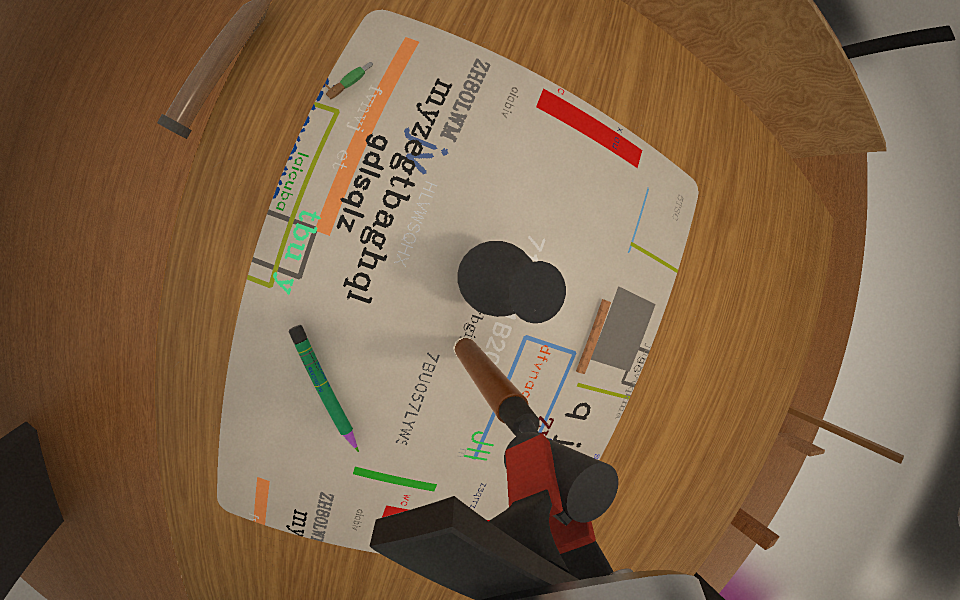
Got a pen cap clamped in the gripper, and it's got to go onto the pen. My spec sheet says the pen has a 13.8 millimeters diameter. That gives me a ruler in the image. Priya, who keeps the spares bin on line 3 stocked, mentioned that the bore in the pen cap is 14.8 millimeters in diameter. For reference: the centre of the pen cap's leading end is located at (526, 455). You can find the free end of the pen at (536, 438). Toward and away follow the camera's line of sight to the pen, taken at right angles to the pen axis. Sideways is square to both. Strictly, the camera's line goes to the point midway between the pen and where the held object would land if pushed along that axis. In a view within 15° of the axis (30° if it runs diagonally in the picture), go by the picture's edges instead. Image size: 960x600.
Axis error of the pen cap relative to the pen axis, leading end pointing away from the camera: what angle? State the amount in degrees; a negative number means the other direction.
8

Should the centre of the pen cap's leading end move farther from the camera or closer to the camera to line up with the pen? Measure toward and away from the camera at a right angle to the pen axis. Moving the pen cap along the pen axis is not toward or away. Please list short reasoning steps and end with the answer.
Leading end at (526, 455), pen at (536, 438)
Gap along the axis ≈ 12.7 mm
Pushed straight on, it lands at (514, 437)
Its miss has a component of 14.1 px closer to the camera
Scale that way ≈ 1.95 px/mm
Offset = 14.1 / 1.95 = 7.2 mm
Answer: farther

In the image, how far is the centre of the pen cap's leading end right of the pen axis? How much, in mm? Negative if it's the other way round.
-6.8

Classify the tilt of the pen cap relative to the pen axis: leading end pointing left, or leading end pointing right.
left
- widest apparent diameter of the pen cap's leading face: 49 px
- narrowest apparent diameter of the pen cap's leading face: 40 px
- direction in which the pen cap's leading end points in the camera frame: [-0.36, 0.10, 0.93]
